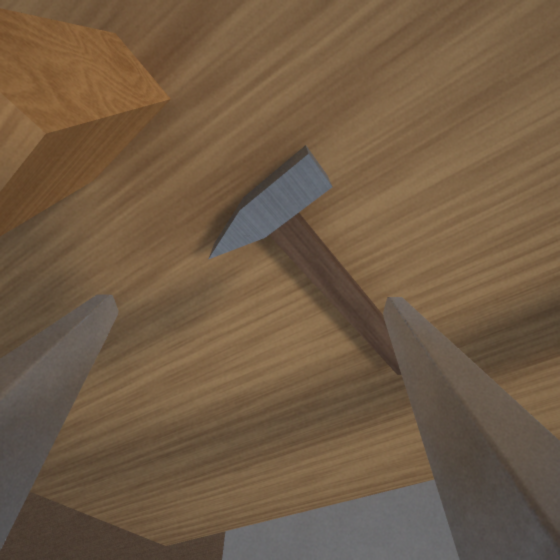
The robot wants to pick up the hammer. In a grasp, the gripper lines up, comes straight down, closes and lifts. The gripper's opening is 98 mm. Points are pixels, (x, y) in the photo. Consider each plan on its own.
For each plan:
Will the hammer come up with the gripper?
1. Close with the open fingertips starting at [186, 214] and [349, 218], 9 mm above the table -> No
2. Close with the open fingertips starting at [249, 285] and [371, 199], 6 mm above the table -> Yes
